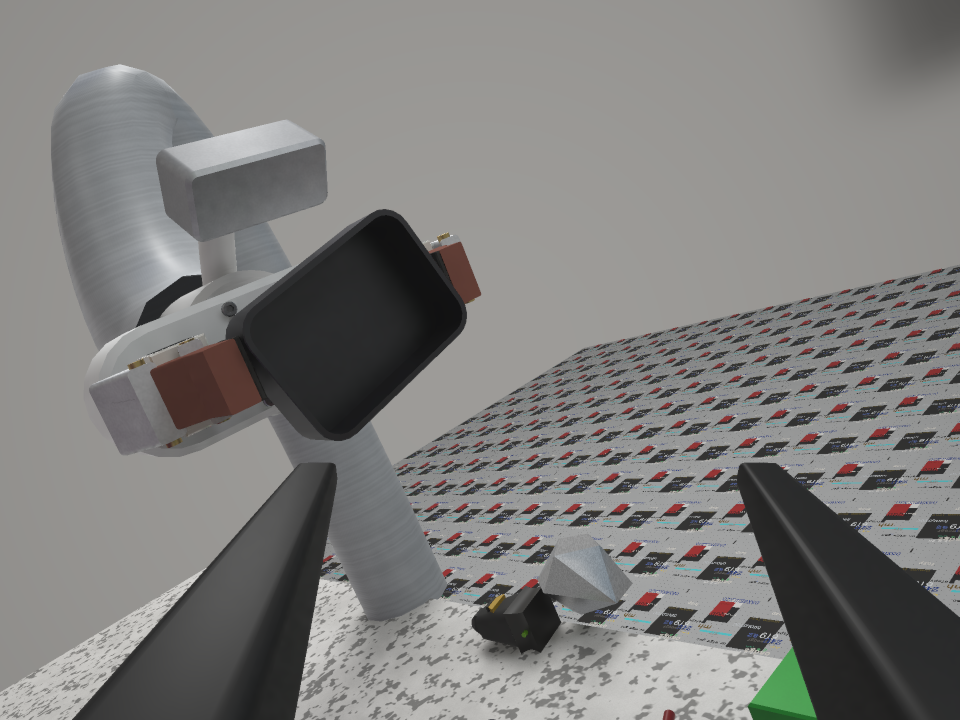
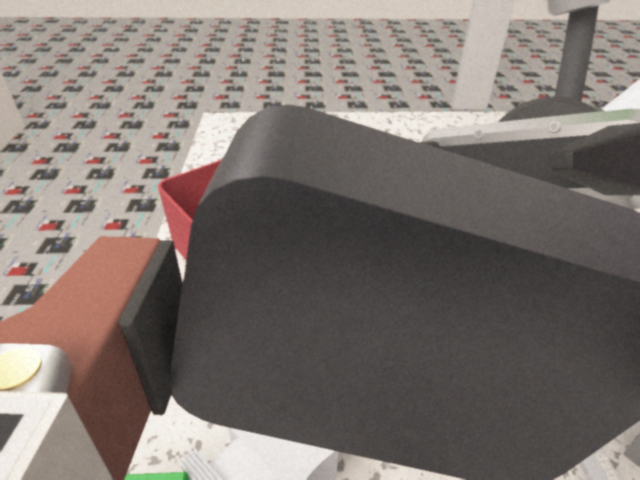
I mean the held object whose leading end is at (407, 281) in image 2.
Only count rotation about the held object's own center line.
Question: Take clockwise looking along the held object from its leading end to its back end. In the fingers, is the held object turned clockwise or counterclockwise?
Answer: counterclockwise

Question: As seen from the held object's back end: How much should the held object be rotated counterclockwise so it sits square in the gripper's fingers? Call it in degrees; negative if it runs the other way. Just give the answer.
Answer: 16
